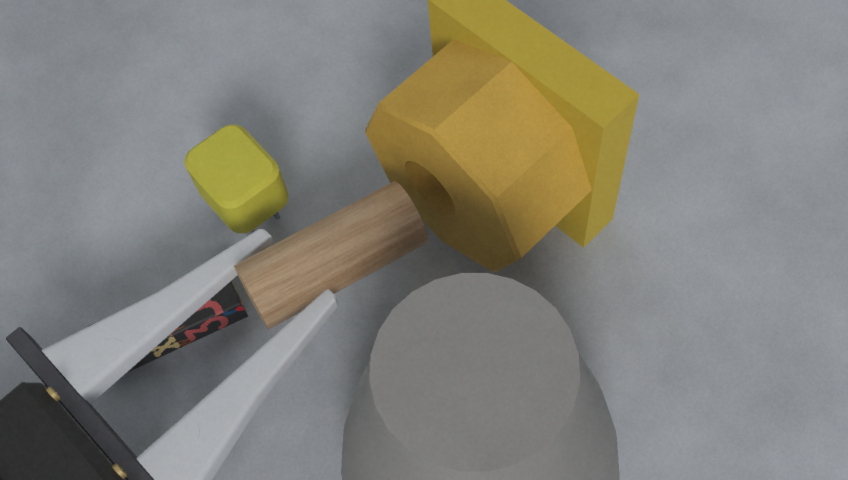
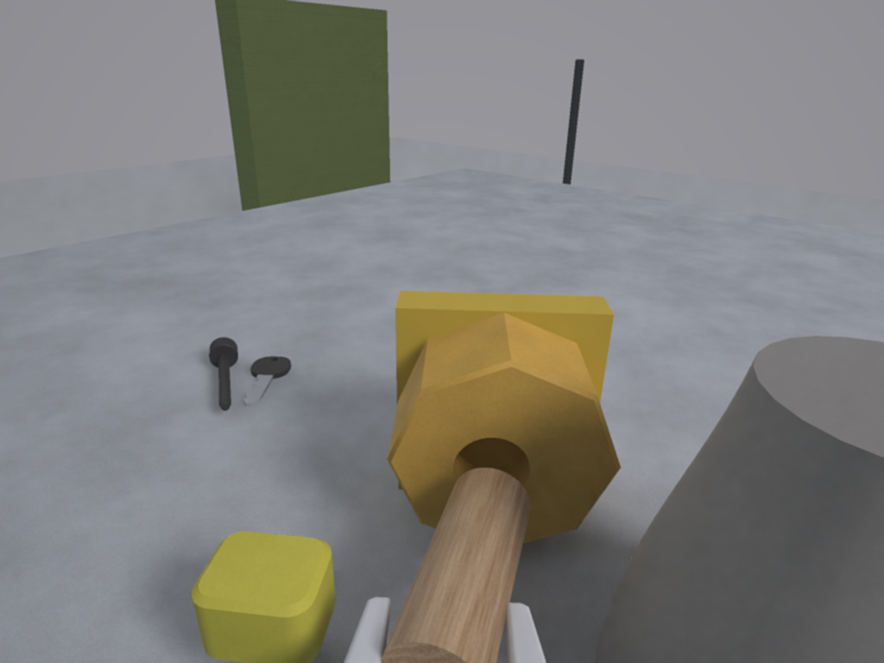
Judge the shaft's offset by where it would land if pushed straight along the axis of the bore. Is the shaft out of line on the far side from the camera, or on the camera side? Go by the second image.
On the far side from the camera, 4 mm.
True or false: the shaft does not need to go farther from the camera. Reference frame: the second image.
True
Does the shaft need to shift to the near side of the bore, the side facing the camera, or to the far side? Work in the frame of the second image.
near
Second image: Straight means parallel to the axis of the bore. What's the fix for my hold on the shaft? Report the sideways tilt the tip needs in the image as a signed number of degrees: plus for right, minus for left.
-14°
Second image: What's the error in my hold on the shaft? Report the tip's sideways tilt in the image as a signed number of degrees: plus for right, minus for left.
14°
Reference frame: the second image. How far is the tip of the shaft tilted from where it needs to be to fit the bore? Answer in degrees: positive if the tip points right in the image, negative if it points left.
+14°
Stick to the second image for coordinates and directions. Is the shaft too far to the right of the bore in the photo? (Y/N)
N
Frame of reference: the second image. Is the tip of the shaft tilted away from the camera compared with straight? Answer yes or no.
yes
